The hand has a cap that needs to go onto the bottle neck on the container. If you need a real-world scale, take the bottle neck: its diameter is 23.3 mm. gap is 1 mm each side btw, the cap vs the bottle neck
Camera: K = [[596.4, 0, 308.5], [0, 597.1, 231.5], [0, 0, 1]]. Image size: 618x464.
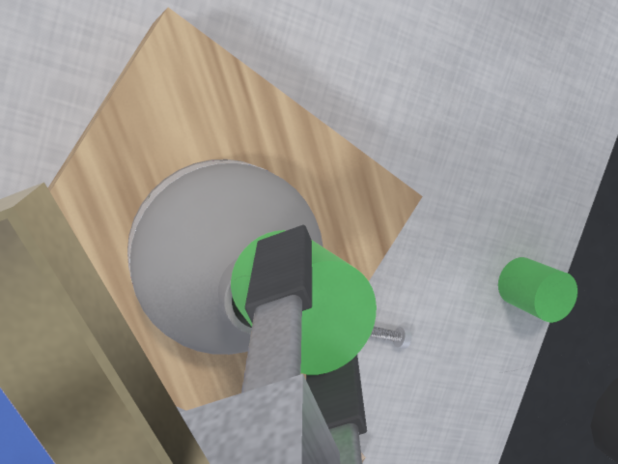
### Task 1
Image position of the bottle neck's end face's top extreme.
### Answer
(262, 262)

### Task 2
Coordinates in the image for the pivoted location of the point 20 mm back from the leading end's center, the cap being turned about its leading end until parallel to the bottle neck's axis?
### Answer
(302, 301)

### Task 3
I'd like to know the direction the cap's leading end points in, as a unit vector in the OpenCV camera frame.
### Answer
[-0.38, -0.23, 0.90]

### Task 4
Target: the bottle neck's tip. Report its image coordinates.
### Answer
(263, 298)

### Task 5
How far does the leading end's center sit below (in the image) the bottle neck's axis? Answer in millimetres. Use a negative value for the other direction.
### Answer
-7.6

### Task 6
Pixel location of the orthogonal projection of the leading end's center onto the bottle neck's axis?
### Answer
(268, 305)

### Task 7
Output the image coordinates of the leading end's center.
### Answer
(279, 278)

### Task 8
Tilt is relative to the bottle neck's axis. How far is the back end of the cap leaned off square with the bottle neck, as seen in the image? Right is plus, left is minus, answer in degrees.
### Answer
2°

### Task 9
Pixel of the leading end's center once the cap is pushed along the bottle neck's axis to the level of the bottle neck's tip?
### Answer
(273, 273)

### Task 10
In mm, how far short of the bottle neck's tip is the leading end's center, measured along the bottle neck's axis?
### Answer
6.1 mm
